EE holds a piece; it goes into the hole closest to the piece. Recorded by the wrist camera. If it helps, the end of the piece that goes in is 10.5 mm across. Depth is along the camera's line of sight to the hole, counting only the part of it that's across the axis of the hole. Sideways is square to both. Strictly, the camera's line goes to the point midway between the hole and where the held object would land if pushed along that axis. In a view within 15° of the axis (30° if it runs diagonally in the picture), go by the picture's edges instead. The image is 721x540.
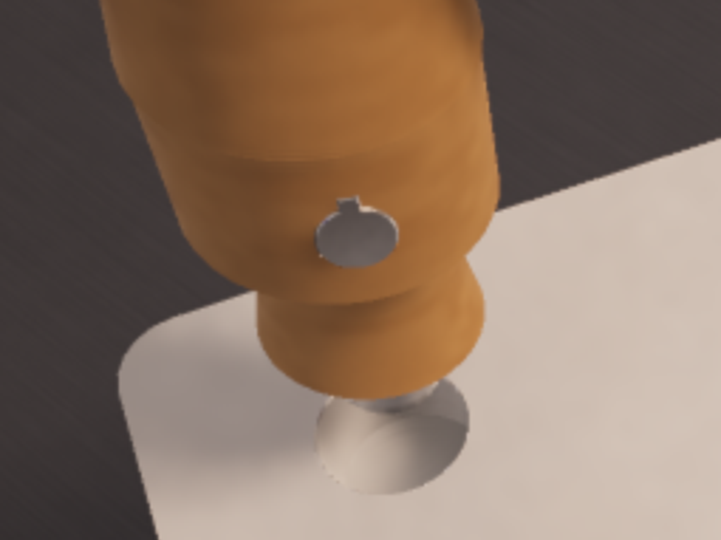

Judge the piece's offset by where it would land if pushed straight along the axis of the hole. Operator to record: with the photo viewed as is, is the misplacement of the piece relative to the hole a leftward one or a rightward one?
Rightward
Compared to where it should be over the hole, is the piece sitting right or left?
right
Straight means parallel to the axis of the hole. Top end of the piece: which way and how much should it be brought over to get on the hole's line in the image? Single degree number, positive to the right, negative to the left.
-8°
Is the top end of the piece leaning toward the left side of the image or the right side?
Right side
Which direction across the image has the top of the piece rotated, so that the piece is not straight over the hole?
Right
